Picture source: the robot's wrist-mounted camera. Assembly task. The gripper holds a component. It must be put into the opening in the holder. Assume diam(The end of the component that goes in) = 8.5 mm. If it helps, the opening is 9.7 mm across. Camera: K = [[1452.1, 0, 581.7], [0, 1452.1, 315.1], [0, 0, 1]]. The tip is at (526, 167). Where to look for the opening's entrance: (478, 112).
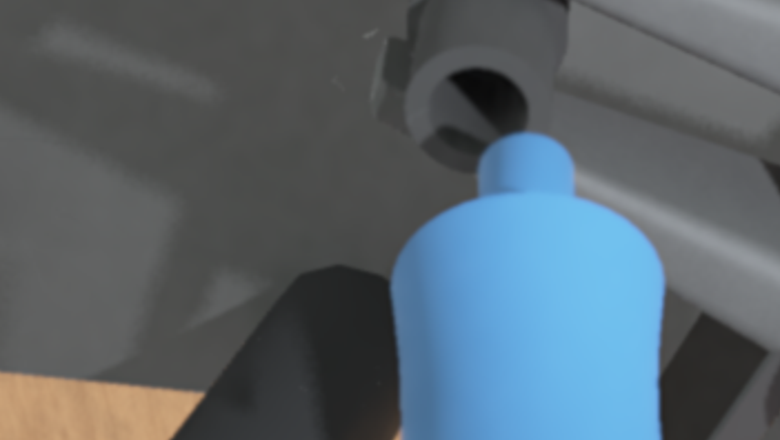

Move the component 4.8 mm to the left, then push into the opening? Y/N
No. Tilt the component's rear end 3 deg to the left and 10 deg nearer to the camera, pivoting on its tip. Then make that move, and guide it straight in.
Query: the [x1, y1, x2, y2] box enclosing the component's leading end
[481, 133, 570, 200]
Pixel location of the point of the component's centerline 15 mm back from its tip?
(528, 287)
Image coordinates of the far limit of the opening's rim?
(475, 155)
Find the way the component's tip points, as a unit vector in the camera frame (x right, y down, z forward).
[-0.04, -0.74, 0.67]
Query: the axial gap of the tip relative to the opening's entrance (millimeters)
9.4 mm
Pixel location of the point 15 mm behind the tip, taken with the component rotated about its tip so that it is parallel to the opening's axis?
(520, 264)
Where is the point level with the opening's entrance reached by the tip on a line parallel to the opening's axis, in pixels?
(529, 115)
